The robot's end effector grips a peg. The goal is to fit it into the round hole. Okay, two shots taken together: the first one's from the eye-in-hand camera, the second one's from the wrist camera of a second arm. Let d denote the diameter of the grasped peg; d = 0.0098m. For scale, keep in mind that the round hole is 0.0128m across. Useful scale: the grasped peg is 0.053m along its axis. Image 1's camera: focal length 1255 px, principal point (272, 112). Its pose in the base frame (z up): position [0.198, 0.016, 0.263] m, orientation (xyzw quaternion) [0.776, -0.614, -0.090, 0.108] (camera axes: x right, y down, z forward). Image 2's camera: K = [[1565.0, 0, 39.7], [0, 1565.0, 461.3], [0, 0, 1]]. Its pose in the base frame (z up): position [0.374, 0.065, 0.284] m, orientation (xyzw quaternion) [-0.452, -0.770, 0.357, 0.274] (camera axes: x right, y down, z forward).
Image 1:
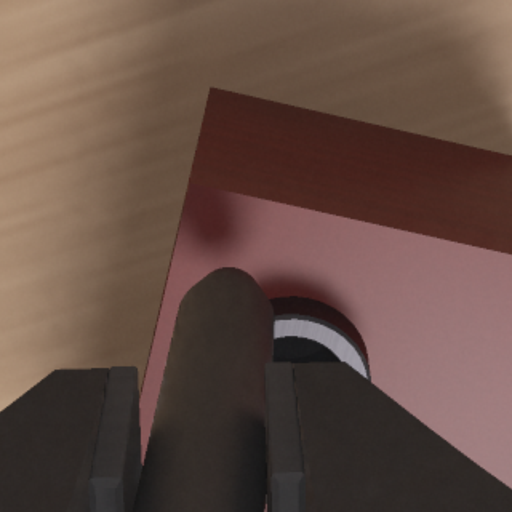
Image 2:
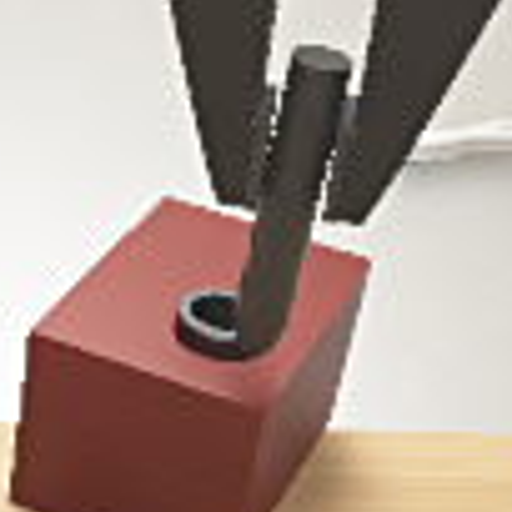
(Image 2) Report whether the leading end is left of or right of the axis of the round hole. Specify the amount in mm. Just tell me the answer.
right, 6.3 mm
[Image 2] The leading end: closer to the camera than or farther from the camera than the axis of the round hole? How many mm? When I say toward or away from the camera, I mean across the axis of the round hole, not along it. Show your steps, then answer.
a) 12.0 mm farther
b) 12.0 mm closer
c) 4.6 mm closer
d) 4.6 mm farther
Image 2: leading end at (254, 344), round hole at (224, 312)
Image 1: leading end at (229, 295), round hole at (291, 389)
Let g be the gap along the axis, d the offset away from image 2's camera, and s the offset to the right in image 2
s ≈ 6.3 mm
In image 2 it looks -4.5 mm out along the axis: 0.87 g + 0.5 d - 0.01 s = -4.5
In image 1 it looks -9.7 mm out along the axis: 0.48 g + 0.88 d = -9.7
Solving: g = 1.8 mm, d = -12.0 mm
So: b
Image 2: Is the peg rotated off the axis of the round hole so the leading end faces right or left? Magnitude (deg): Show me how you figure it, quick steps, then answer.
Leading end at (254, 344)
50 mm back along its center line: (318, 75)
If it were straight, that would be at (312, 74)
The difference has a component of 5.7 px right
At about 6.48 px/mm, that's 5.7 / 6.48 = 0.9 mm
Its rear end leans asin(0.9 / 50) = 1° that way, so its leading end points left
So: left, 1°
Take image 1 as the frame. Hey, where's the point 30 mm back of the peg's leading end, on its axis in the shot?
(208, 448)
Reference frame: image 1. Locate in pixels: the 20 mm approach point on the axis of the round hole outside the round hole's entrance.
(293, 494)
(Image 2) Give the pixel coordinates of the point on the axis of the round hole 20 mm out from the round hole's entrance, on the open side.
(243, 214)
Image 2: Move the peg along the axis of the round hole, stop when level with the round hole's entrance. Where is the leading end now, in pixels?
(252, 353)
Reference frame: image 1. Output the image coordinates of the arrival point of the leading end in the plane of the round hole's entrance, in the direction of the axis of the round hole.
(229, 288)
